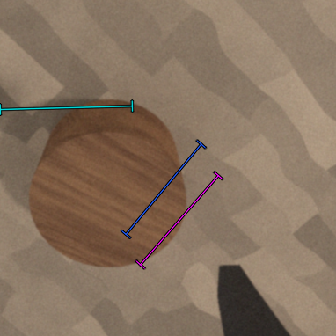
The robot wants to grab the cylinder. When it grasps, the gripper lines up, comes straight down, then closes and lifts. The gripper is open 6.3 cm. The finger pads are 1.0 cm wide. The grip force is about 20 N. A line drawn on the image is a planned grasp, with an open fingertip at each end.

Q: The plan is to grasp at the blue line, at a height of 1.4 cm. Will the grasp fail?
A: Yes
